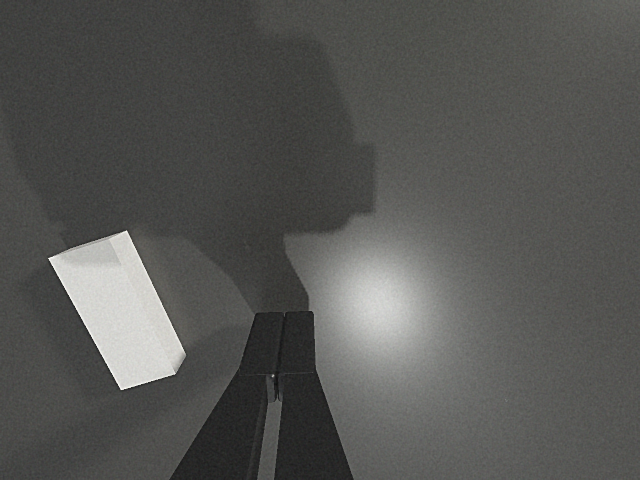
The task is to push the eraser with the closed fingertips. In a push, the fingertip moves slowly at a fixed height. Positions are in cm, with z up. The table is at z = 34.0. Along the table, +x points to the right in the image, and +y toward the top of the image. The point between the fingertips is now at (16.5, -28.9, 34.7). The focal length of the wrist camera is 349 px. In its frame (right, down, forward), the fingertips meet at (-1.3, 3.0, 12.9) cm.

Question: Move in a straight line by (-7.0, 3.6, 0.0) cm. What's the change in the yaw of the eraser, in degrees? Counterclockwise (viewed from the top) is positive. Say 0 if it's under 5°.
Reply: 27

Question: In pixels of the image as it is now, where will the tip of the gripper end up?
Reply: (72, 227)
